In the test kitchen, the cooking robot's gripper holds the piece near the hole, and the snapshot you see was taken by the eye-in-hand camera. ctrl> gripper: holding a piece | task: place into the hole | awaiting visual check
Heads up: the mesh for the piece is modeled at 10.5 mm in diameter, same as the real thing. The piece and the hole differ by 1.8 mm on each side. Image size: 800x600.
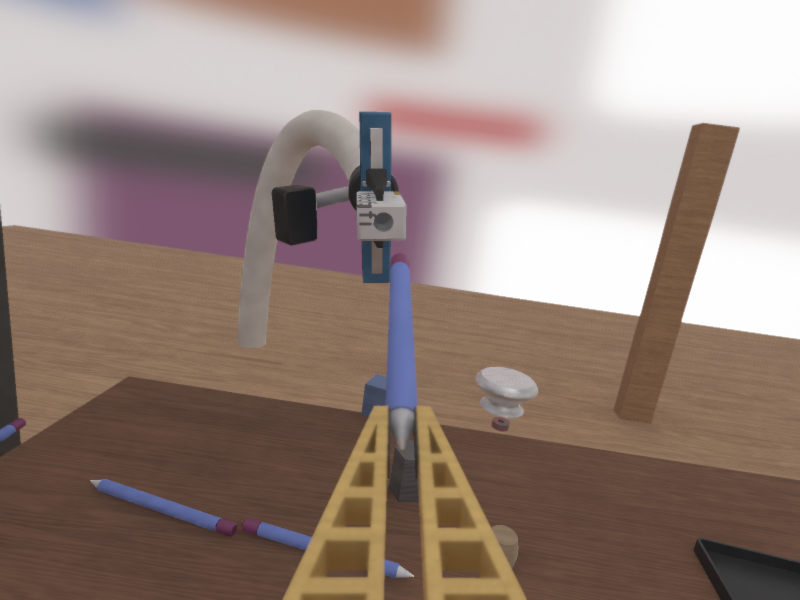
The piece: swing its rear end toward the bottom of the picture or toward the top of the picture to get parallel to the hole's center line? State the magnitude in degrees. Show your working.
Leading end at (399, 261)
50 mm back along its center line: (400, 299)
If it were straight, that would be at (409, 292)
The difference has a component of 6.8 px toward the bottom of the picture
At about 1.95 px/mm, that's 6.8 / 1.95 = 3.5 mm
Its rear end leans asin(3.5 / 50) = 4° that way, so its leading end points toward the top of the picture
Answer: up, 4 deg
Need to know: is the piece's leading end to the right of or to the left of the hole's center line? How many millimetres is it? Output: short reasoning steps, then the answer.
Leading end at (399, 261), hole at (383, 222)
Gap along the axis ≈ 70.4 mm
Pushed straight in, it lands at (390, 231)
Its miss has a component of 6.7 px to the right
Scale that way ≈ 1.4 px/mm
Offset = 6.7 / 1.4 = 4.8 mm
Answer: right, 4.8 mm
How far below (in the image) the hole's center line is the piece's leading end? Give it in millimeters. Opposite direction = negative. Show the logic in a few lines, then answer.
Leading end at (399, 261), hole at (383, 222)
Gap along the axis ≈ 70.4 mm
Pushed straight in, it lands at (390, 231)
Its miss has a component of 9.5 px toward the bottom of the picture
Scale that way ≈ 1.38 px/mm
Offset = 9.5 / 1.38 = 6.9 mm
Answer: 6.9
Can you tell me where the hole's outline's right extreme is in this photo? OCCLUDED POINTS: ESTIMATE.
(393, 221)
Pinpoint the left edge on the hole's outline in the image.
(373, 222)
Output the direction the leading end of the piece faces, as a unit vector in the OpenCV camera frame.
[-0.01, -0.44, 0.90]
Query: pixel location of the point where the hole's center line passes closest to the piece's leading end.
(391, 249)
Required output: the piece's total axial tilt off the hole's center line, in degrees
7 deg
